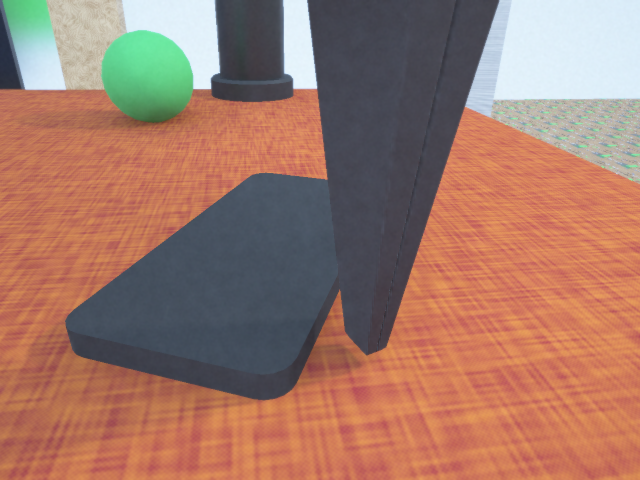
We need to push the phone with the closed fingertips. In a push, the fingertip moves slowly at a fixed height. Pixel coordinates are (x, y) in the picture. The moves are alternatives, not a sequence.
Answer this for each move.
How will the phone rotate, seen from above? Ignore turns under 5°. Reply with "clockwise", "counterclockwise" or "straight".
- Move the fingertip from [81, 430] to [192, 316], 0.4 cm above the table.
straight
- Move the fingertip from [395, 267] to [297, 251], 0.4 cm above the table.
straight
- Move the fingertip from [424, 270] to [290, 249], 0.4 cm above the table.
straight
